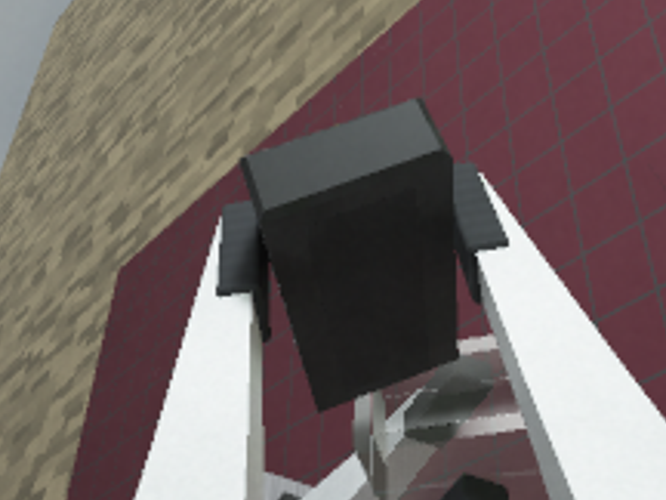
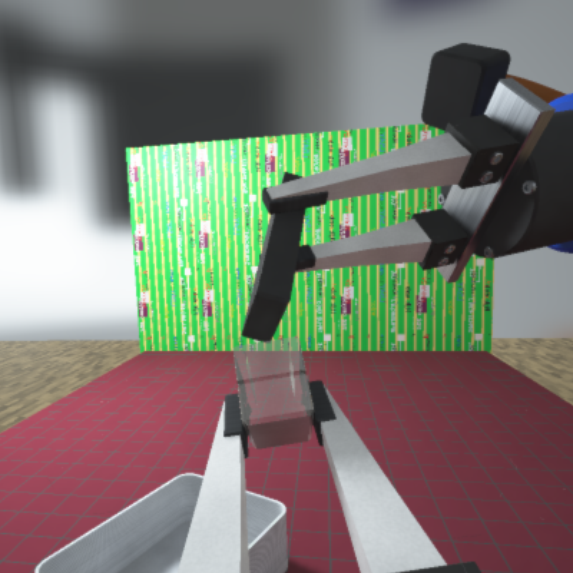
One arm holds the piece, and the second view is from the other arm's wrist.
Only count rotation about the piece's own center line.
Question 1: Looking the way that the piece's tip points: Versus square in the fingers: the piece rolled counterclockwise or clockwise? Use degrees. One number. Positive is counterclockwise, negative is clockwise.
11.0
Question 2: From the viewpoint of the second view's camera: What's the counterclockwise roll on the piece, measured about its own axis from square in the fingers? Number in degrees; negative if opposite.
-11.0
